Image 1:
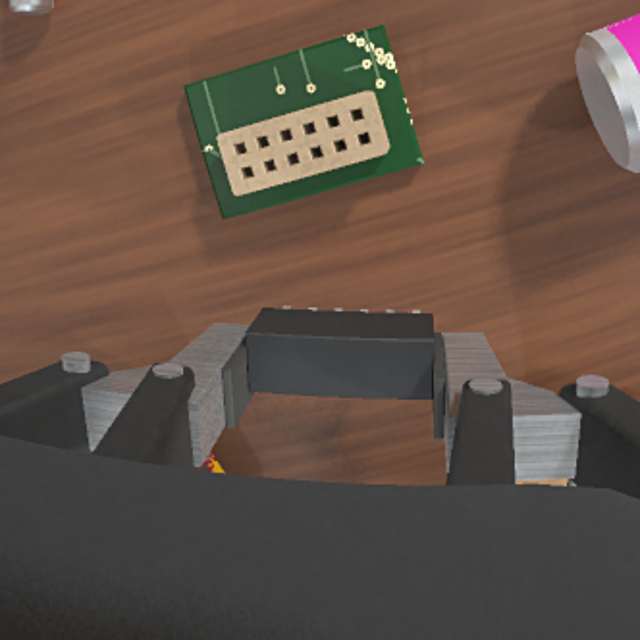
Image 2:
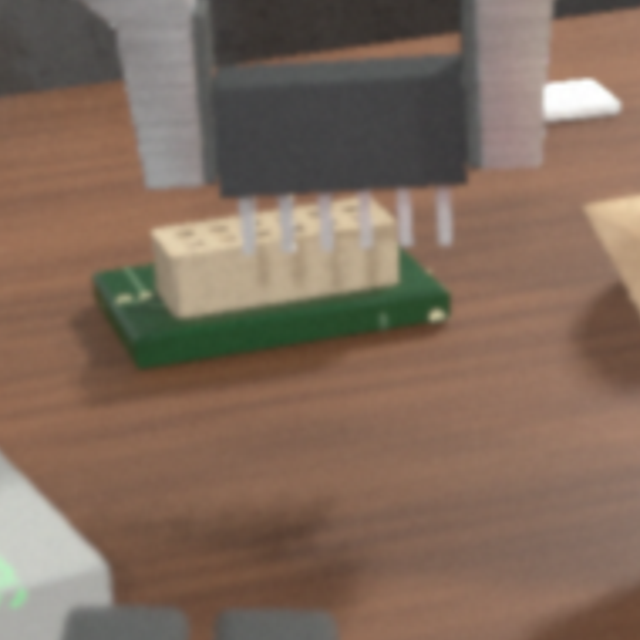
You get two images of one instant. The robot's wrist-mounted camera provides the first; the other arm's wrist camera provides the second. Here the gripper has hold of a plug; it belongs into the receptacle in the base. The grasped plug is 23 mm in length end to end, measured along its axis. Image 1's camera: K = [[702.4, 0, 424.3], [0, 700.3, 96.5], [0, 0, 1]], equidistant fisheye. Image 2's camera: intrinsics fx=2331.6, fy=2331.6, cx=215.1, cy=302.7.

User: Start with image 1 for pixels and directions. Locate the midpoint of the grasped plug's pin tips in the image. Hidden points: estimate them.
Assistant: (351, 324)
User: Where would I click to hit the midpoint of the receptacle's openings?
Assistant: (300, 144)
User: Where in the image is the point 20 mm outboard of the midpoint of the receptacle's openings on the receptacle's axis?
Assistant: (281, 152)
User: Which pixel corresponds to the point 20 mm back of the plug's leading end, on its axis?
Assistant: (340, 361)
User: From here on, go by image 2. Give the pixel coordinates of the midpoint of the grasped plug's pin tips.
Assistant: (347, 241)
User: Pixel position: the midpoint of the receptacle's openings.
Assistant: (272, 226)
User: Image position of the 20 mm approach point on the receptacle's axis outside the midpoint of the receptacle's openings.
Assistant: (263, 93)
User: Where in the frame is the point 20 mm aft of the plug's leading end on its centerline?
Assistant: (338, 92)
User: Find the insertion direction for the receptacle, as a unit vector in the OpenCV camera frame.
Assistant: [0.08, 0.94, 0.34]
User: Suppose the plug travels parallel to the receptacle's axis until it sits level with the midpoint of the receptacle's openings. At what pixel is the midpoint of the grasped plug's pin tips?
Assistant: (350, 304)
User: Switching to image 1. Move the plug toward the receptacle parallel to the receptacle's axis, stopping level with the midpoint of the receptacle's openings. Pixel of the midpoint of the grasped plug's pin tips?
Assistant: (355, 311)
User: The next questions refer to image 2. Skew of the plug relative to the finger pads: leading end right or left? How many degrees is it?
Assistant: 0°
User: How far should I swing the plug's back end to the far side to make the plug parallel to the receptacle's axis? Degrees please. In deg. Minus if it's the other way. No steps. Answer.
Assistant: 0
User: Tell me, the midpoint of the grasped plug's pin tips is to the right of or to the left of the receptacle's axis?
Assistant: right
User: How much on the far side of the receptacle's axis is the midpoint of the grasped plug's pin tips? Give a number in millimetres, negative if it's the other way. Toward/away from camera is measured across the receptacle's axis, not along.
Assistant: -35
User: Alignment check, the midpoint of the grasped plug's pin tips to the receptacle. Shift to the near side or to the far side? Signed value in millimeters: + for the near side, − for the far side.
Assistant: -35
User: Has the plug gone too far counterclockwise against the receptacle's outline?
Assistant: No
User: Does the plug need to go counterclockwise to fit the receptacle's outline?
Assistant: Yes
